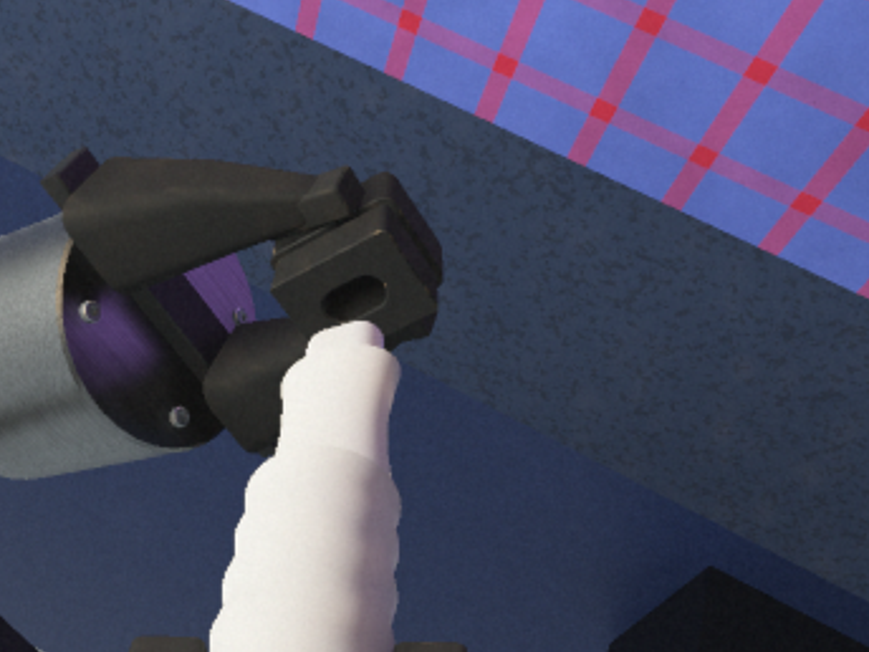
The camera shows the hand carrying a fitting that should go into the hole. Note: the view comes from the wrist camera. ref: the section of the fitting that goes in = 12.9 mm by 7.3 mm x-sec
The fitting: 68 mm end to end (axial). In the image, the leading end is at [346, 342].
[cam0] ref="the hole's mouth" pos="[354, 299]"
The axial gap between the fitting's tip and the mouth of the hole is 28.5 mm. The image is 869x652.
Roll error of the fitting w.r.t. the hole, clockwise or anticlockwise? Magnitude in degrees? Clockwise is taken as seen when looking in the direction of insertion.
Clockwise, 11°
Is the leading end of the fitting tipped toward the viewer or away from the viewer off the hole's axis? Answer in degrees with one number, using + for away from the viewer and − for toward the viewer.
0
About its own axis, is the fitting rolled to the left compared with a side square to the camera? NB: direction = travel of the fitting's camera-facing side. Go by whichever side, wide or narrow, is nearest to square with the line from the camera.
Yes
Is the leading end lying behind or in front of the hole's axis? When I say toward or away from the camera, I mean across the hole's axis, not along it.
In front
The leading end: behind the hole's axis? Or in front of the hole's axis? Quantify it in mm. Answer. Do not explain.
In front, 10.0 mm
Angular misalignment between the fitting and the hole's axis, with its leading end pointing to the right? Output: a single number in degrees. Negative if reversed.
1
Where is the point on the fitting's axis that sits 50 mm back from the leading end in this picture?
[310, 593]
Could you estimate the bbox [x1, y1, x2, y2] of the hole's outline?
[323, 276, 386, 322]
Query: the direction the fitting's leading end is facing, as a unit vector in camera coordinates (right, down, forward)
[0.01, -0.44, 0.90]
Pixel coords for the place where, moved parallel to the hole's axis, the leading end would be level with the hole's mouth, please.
[355, 256]
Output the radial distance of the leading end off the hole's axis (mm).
10.1 mm
